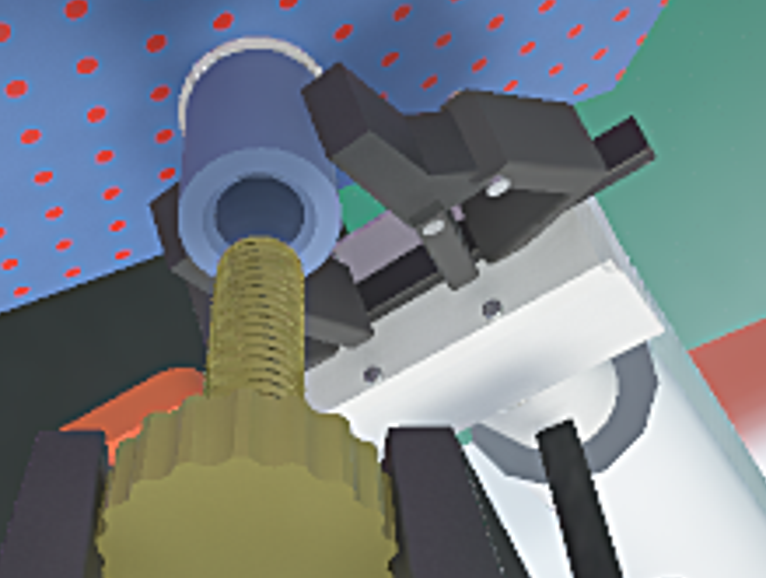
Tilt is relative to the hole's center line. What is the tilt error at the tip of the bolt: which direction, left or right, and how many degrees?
Right, 2.7°
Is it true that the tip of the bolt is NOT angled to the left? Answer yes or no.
yes
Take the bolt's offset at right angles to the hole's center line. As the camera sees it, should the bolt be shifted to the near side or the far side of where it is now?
the near side
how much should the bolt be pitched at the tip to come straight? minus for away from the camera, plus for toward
+2.7°
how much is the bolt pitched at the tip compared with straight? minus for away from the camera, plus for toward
-2.7°
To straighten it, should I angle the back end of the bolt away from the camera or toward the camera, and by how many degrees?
Away from the camera, 2.7 degrees
